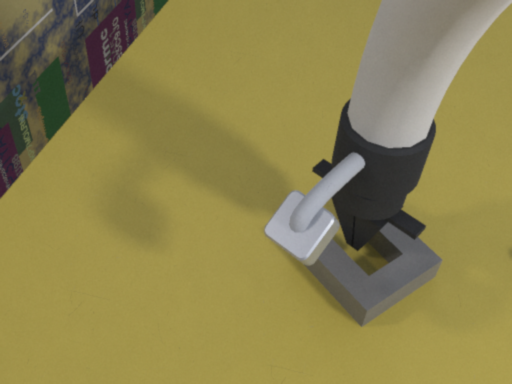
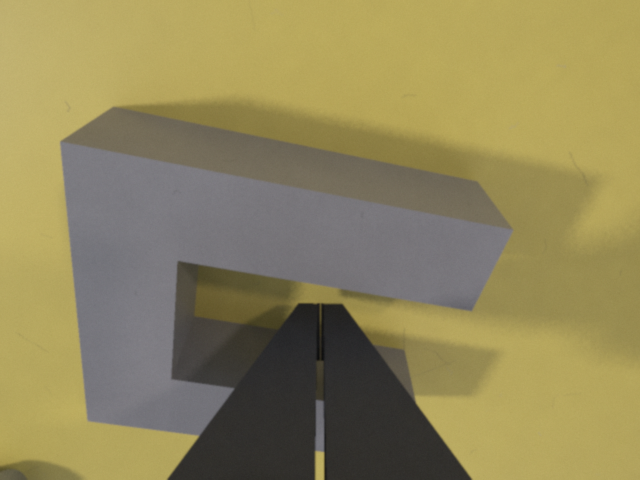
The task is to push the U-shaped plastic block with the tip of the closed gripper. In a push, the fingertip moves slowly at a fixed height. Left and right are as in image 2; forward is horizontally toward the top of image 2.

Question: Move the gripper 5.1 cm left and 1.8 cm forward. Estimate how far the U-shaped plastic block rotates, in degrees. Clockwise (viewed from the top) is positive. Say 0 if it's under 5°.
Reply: 0
